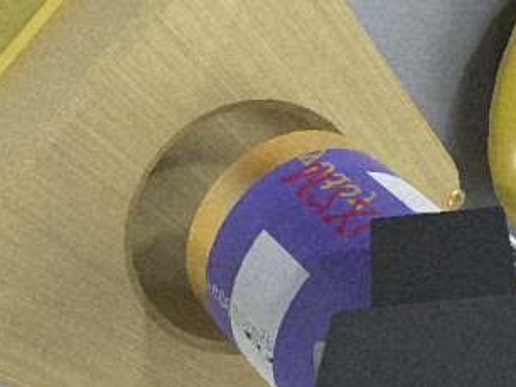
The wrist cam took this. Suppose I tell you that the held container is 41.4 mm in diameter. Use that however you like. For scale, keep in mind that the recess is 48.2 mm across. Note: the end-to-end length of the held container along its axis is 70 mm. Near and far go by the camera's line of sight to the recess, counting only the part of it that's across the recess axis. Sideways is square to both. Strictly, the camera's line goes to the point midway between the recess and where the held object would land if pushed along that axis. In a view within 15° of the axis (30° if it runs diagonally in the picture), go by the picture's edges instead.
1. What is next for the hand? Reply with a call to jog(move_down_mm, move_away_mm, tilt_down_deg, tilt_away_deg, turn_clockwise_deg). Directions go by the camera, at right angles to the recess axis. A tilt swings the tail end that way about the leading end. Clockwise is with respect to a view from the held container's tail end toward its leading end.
jog(3.9, 3.1, -5, -7, 0)
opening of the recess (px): (261, 237)
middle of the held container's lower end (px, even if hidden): (288, 232)
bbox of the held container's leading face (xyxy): [192, 136, 370, 315]
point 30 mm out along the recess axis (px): (347, 304)
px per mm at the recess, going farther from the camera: 4.4
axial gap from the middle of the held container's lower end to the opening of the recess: 9.8 mm
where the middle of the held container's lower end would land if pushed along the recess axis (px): (261, 213)
